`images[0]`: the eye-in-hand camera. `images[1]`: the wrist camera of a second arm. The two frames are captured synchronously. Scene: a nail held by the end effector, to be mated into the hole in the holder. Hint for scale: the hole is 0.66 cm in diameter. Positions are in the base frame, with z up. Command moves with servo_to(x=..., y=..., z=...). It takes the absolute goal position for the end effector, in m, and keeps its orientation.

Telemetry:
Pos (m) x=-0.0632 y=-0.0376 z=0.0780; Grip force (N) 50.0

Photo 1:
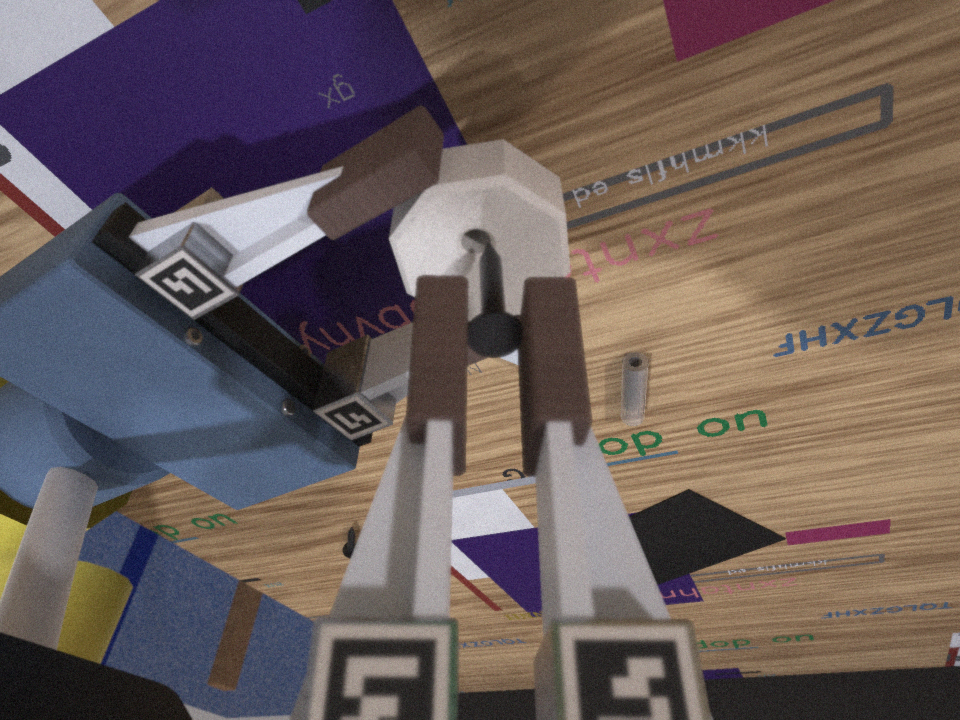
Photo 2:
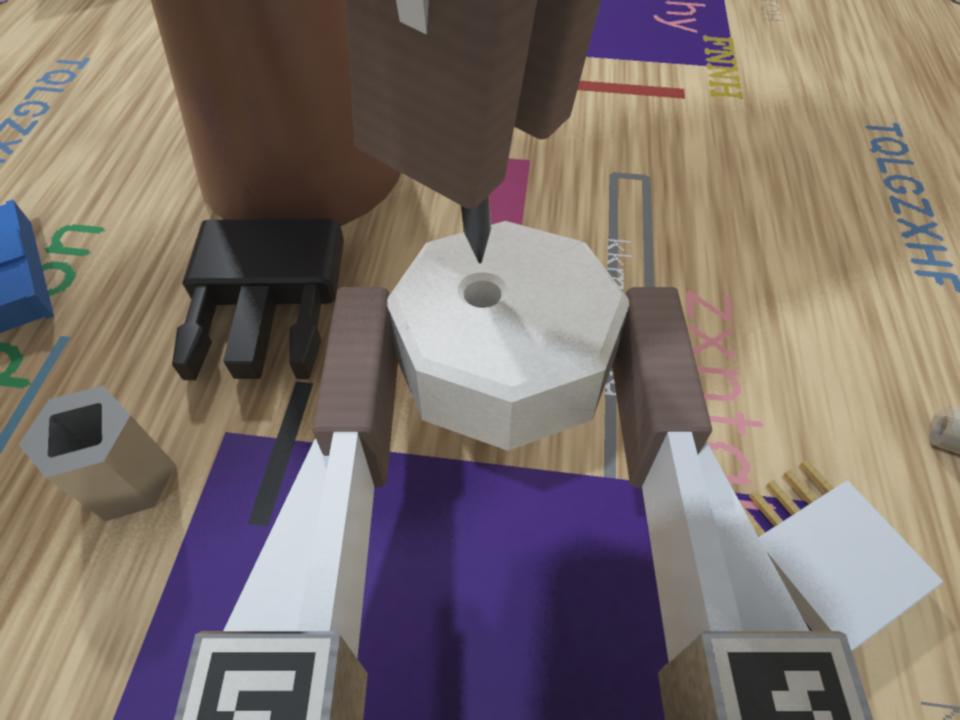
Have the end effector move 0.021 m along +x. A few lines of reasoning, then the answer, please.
Now at x=-0.0632 y=-0.0376 z=0.0780
Move by x=0.0210 y=0.0000 z=0.0000
x: -0.0632 + 0.0210 = -0.0422
y: -0.0376 + 0.0000 = -0.0376
z: 0.0780 + 0.0000 = 0.0780
So: servo_to(x=-0.0422, y=-0.0376, z=0.0780)
